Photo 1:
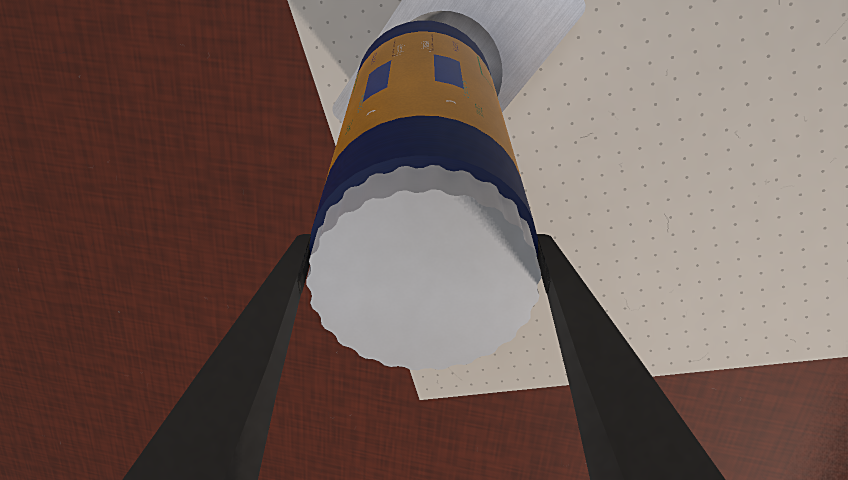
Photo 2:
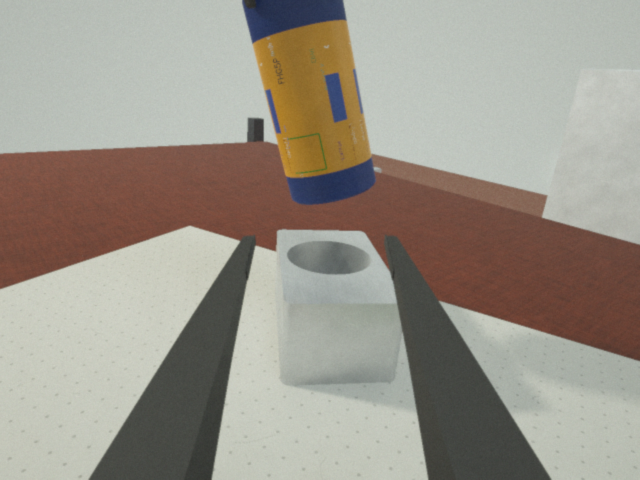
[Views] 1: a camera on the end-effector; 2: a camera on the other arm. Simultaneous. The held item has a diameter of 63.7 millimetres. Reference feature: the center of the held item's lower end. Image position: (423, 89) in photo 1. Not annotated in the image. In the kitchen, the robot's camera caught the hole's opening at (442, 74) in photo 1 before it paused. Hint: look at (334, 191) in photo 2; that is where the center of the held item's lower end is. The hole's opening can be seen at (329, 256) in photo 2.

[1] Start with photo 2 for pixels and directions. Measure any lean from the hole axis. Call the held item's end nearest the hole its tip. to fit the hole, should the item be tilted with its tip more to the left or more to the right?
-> left
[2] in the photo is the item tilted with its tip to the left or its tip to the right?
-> right
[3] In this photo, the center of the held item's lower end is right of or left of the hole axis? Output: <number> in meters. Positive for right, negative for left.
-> -0.0003
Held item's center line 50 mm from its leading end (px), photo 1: (423, 133)
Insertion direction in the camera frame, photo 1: [0.20, -0.38, 0.90]
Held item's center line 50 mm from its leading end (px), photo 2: (319, 123)
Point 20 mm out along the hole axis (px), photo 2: (331, 232)
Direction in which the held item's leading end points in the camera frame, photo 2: [0.22, 0.92, 0.34]
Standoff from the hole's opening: 0.0525 m
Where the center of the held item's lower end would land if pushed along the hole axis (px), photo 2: (328, 256)
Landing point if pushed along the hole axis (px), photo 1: (442, 75)
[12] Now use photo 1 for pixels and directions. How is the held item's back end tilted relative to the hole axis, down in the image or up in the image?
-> Down
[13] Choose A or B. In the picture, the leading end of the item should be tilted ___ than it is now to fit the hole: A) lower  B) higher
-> A
